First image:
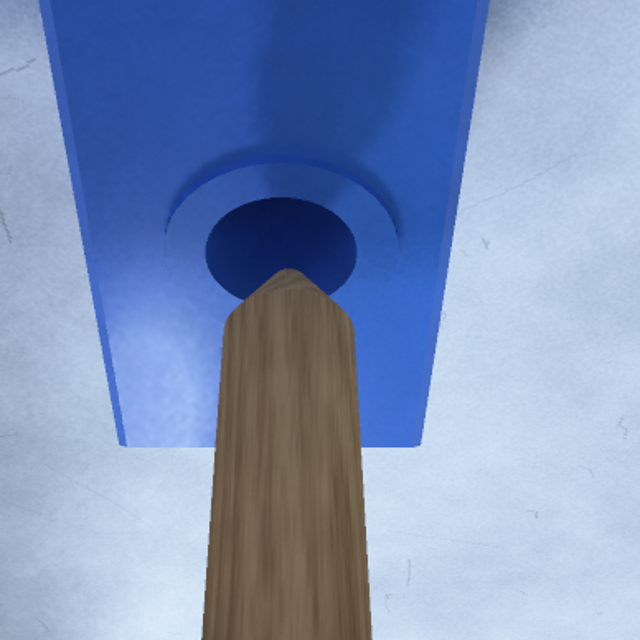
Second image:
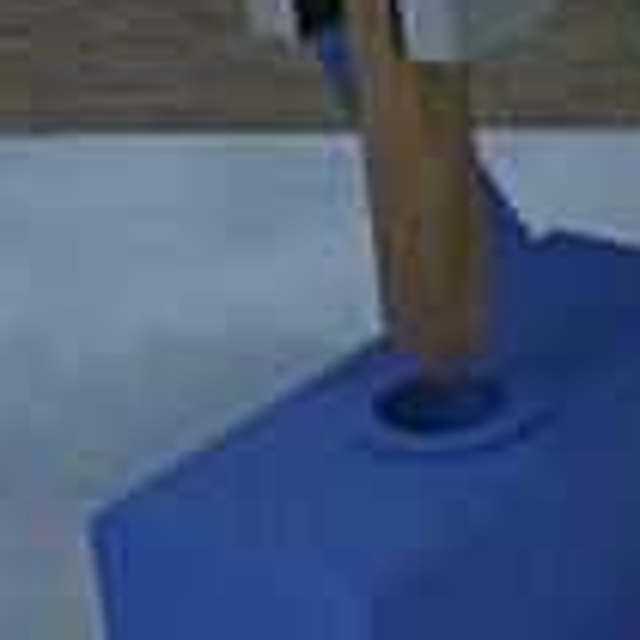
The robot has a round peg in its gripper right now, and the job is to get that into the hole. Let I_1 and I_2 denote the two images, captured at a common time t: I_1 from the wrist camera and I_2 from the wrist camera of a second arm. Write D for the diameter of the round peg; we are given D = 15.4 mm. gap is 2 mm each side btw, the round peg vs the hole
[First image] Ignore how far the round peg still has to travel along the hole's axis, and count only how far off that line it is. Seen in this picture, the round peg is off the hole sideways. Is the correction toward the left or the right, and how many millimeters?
Toward the left, 1 mm
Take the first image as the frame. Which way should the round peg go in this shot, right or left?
It should go left.
